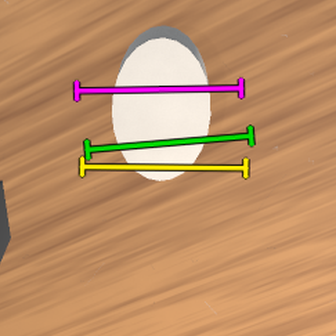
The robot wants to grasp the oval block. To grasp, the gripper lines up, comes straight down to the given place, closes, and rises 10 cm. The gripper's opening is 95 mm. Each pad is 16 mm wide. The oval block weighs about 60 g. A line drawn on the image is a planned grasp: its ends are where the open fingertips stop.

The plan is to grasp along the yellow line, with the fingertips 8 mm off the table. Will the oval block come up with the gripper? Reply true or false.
false
